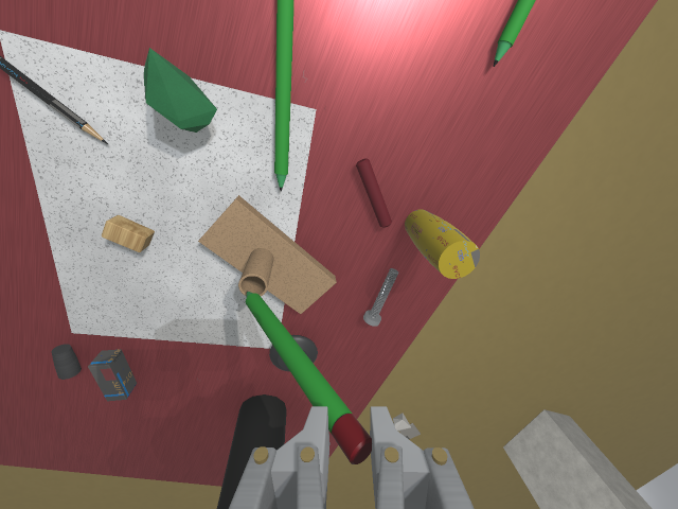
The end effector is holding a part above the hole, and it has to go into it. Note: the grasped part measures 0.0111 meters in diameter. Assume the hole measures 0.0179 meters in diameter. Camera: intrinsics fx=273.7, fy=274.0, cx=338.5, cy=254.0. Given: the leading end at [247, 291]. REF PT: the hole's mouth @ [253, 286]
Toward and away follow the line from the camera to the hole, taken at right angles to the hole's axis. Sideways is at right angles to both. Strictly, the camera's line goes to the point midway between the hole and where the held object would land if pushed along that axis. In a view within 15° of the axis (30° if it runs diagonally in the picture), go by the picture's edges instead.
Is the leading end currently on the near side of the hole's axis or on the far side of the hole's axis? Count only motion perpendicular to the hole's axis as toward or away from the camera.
Far side
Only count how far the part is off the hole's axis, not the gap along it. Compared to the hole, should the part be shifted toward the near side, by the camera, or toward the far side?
Toward the near side, 3.8 mm.
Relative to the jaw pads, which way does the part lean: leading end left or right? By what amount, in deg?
Left, 35 deg
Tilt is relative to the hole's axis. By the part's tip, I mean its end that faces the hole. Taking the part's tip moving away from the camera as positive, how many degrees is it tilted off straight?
14°
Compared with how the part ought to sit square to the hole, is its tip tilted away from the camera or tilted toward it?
Away from the camera
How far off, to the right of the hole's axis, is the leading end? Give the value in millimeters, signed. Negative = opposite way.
-3.2
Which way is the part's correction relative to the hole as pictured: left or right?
Right
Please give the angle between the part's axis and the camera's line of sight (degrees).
31 deg
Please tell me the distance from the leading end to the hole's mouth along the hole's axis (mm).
2.7 mm
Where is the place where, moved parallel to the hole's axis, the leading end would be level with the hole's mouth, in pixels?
[247, 289]
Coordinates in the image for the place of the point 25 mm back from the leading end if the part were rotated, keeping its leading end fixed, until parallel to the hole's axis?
[240, 312]
